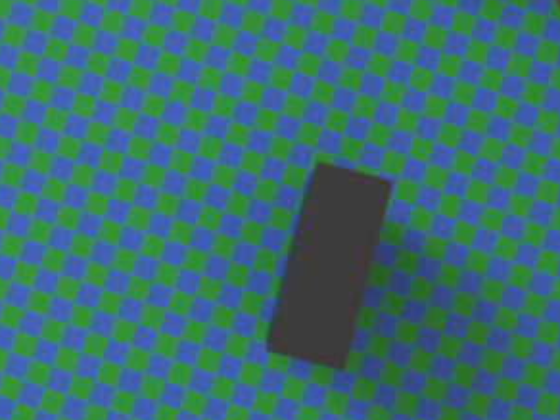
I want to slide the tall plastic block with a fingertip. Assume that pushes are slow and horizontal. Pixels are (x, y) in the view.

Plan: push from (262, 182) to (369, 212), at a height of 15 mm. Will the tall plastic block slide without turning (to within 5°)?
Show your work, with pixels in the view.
In the view, it goes mostly right.
The center of mass is at (322, 269).
The push's line passes above the center of mass.
Pushing right, above the center of mass, turns it clockwise.
Answer: No
